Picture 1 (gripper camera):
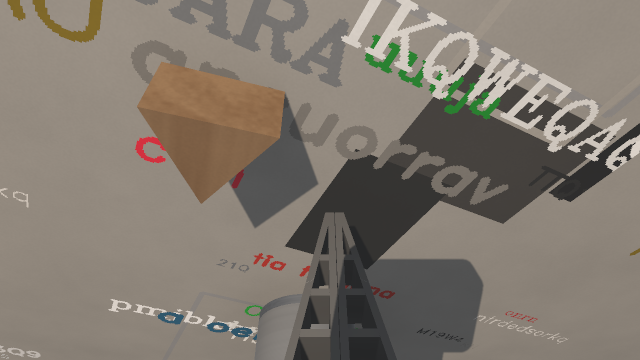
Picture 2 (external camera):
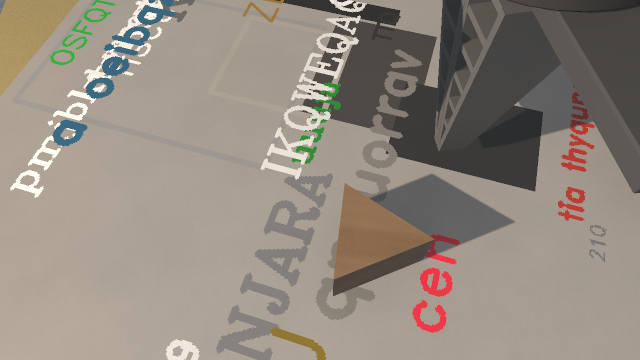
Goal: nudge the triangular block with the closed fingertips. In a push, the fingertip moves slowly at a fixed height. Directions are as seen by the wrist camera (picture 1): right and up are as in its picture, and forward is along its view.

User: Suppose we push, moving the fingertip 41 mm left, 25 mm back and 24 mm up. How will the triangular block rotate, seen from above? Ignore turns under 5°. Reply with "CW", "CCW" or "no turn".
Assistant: CW

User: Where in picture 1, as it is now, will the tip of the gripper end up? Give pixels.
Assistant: [199, 149]

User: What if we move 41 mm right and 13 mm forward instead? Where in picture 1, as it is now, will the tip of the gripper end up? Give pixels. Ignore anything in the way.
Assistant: [438, 218]

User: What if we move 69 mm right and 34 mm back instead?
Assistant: [588, 235]

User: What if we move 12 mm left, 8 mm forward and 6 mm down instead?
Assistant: [301, 235]

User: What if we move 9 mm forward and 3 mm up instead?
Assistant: [333, 211]

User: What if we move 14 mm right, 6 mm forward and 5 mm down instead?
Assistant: [370, 234]

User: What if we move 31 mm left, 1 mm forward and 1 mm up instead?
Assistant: [249, 220]
